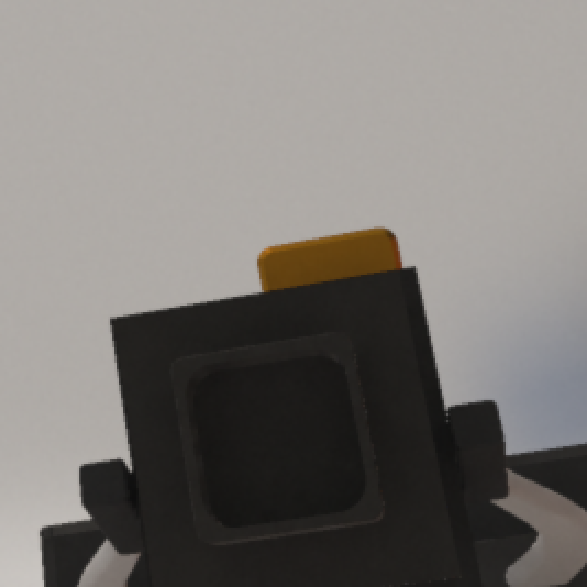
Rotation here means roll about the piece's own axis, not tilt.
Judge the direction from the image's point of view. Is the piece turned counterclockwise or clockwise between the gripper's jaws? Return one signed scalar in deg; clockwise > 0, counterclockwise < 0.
0.0

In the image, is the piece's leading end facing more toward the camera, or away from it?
Toward
